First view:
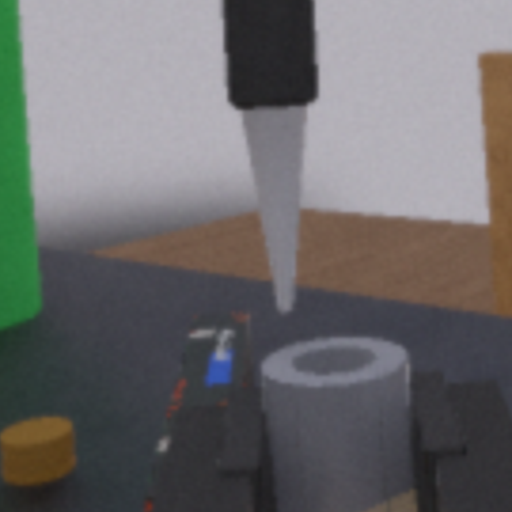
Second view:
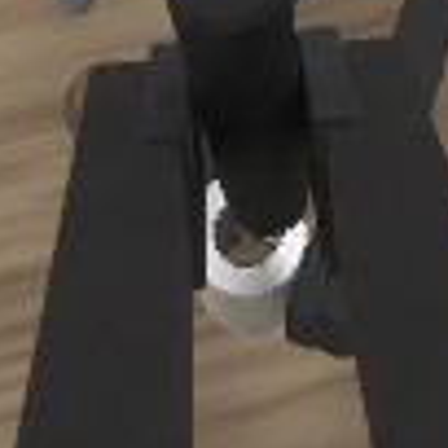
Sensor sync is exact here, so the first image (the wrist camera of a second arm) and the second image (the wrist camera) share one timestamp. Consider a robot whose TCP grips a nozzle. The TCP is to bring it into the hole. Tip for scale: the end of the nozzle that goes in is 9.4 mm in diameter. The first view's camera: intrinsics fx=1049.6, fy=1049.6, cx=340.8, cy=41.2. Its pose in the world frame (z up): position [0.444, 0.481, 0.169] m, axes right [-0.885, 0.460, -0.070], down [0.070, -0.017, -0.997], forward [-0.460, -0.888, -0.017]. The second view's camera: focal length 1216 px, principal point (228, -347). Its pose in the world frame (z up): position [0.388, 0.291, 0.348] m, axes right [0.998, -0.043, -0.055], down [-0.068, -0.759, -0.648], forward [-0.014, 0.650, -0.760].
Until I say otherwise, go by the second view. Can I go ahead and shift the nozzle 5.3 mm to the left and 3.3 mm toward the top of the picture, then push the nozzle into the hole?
Yes. It's already straight, so go ahead.
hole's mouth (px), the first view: (334, 360)
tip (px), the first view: (285, 310)
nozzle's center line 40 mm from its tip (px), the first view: (269, 21)
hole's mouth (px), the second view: (246, 231)
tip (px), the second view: (277, 240)
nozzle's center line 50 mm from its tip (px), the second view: (259, 147)
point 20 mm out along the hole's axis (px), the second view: (242, 196)
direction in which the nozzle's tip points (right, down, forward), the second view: [0.08, 0.63, 0.78]
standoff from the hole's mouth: 7.2 mm
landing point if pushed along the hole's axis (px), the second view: (277, 252)
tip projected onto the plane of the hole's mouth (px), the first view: (289, 361)
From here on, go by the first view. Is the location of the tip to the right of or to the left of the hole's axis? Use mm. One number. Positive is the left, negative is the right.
6.2
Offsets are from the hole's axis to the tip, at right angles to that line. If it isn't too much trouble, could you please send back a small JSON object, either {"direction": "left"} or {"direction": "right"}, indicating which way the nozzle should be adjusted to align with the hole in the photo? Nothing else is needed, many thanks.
{"direction": "right"}
